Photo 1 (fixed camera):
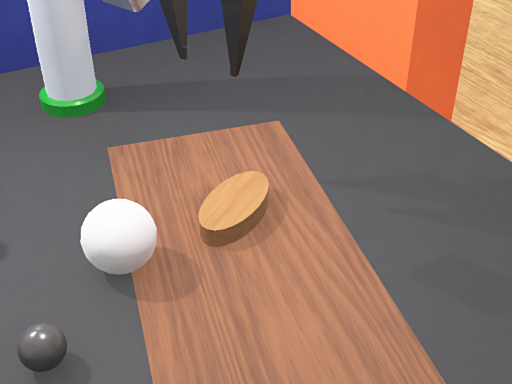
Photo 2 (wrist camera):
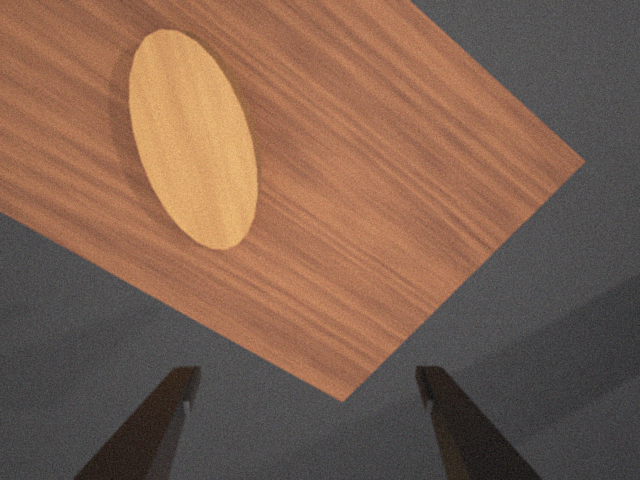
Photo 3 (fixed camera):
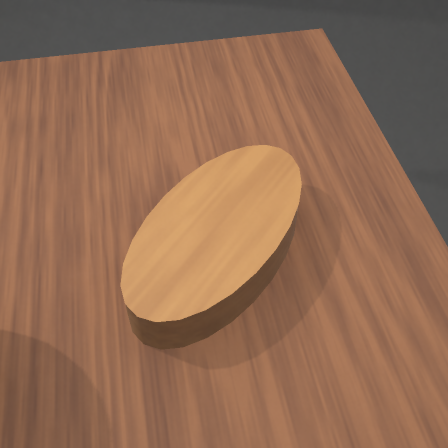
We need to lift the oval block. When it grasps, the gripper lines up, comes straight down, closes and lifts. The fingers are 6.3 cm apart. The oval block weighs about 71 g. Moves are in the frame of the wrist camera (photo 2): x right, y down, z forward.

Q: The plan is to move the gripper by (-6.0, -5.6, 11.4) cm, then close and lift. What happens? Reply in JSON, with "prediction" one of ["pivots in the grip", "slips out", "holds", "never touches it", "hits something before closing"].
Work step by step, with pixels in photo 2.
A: Open fingertips: (149, 209) and (263, 209)
Their height above the table: 2.0 cm
Way in: clear.
The fingers overlap it by 0.3 cm from their tips.
Width at the pads: 4.8 cm
Once gripped, the pads press on it about 20° from head-on.
Weight: about 71 g
Center of mass: (201, 146), 3.3 cm horizontally from the middle of where it's gripped
The pads can hold that.
Answer: {"prediction": "holds"}

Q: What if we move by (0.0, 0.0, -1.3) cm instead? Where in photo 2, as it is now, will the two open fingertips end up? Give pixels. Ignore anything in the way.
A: (188, 385) and (425, 385)

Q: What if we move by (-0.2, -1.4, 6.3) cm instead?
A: (236, 295) and (380, 296)

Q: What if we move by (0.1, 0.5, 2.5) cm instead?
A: (223, 364) and (403, 364)
